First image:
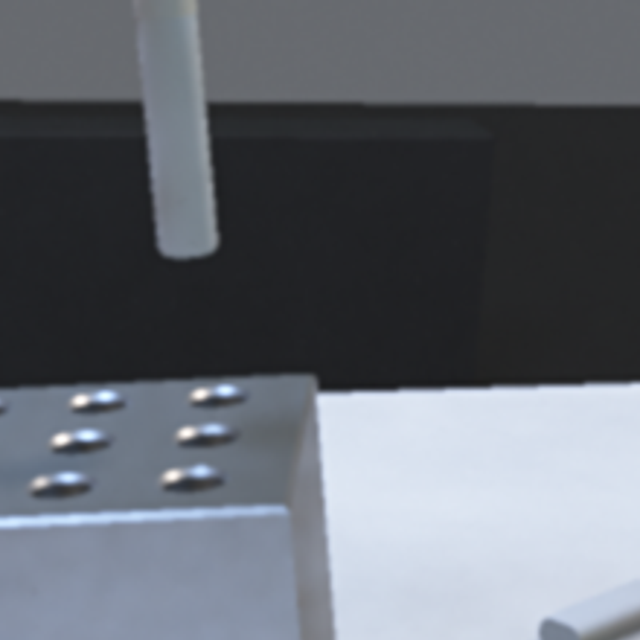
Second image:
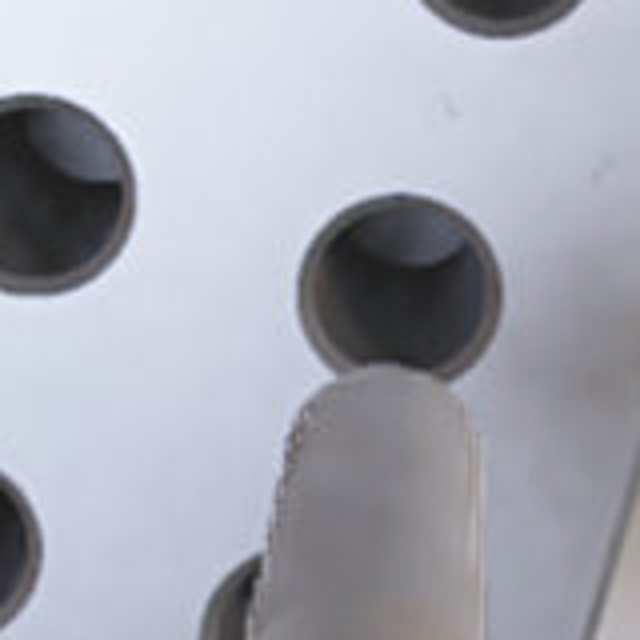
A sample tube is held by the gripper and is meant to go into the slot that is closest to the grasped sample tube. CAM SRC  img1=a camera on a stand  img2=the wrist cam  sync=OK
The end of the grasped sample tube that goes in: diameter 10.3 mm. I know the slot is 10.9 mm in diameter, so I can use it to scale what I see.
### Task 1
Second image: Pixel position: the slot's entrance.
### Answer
[399, 295]
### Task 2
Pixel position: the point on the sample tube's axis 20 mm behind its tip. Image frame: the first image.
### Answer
[177, 137]
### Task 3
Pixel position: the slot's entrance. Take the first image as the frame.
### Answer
[206, 436]
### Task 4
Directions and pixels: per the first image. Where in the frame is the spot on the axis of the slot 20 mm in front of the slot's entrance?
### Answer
[195, 331]
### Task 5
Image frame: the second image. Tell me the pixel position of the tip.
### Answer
[384, 458]
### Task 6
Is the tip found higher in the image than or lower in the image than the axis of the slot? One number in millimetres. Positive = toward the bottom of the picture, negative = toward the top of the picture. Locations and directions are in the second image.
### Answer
1.2
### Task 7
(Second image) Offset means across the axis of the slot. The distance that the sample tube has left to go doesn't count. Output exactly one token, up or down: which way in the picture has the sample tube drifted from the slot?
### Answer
down
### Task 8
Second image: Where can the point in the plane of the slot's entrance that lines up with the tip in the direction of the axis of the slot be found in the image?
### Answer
[399, 314]
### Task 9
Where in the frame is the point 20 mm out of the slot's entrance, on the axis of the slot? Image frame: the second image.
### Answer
[391, 368]
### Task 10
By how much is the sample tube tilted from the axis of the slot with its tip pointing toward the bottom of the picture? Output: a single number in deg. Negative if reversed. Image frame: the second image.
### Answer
0
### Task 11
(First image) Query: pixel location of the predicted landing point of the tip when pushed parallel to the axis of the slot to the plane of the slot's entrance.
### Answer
[207, 438]
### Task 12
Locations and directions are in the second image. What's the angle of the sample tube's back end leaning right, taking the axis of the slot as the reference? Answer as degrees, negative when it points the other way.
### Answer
0
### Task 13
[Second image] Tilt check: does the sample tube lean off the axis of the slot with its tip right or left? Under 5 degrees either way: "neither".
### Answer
neither
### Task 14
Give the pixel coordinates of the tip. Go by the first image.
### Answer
[188, 250]
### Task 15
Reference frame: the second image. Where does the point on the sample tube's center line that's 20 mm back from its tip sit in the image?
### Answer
[374, 566]
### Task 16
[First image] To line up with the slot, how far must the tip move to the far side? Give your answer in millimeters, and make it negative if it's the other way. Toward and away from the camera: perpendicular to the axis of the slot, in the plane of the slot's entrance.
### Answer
1.2
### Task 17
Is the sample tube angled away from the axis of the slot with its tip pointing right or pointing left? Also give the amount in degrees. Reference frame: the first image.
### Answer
0 degrees
